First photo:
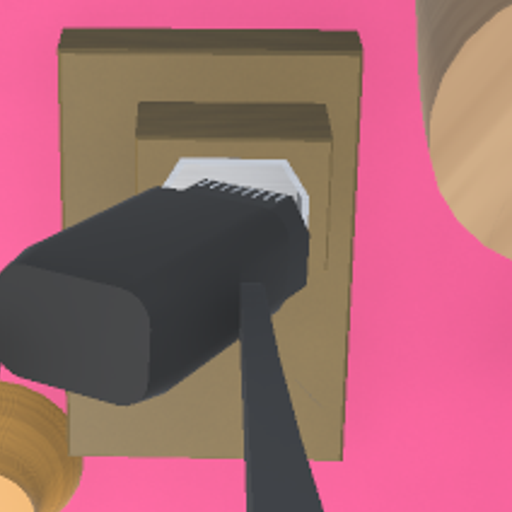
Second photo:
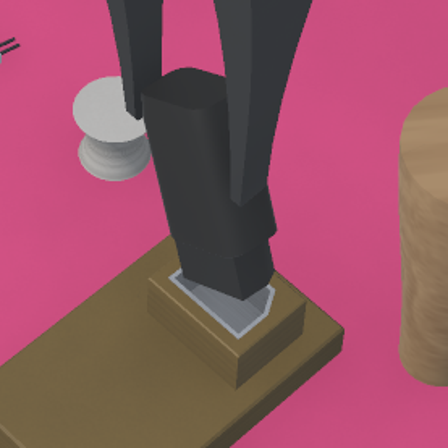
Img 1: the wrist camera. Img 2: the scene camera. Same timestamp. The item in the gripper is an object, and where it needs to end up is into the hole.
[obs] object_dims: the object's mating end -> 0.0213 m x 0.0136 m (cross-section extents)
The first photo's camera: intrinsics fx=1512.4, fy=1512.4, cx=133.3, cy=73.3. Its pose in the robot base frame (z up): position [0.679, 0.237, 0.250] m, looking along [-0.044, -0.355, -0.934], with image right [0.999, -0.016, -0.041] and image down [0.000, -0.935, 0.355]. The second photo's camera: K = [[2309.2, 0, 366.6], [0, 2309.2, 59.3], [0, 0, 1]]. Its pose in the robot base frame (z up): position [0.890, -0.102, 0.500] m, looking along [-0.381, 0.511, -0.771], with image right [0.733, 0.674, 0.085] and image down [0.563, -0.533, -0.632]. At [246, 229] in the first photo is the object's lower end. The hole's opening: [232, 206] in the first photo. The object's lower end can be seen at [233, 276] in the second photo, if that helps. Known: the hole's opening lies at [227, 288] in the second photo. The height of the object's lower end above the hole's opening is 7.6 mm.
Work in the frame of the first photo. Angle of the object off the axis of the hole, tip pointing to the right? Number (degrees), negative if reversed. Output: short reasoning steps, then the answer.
Tip at [246, 229]
50 mm back along its center line: [73, 331]
If it were straight, that would be at [258, 410]
The difference has a component of 181.3 px to the left
At about 7.97 px/mm, that's 181.3 / 7.97 = 22.7 mm
Its rear end leans asin(22.7 / 50) = 27° that way, so its tip points to the right
Final answer: 27
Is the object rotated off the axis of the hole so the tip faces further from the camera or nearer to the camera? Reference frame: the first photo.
further
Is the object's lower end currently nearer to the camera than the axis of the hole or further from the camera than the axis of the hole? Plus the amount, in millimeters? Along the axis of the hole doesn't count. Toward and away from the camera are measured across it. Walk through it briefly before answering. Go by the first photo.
The first photo: tip at [246, 229], hole at [232, 206]
The second photo: tip at [233, 276], hole at [227, 288]
Let g be the gap along the axis, d the offset away from the first photo's camera, and s the offset to the right in the first photo
s ≈ 2.0 mm
In the first photo it looks 3.6 mm out along the axis: 0.44 g + 0.9 d - 0.01 s = 3.6
In the second photo it looks 2.9 mm out along the axis: 0.55 g - 0.66 d - 0.51 s = 2.9
Solving: g = 7.5 mm, d = 0.3 mm
Final answer: 0.3 mm further
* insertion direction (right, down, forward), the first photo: [0.04, -0.35, 0.93]
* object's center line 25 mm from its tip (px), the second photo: [213, 186]
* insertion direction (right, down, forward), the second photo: [-0.09, 0.63, 0.77]
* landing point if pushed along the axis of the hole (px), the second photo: [232, 294]
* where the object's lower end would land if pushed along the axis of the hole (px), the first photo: [245, 207]
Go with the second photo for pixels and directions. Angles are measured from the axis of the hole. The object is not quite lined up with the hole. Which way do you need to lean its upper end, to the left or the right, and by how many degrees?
To the right, 15°
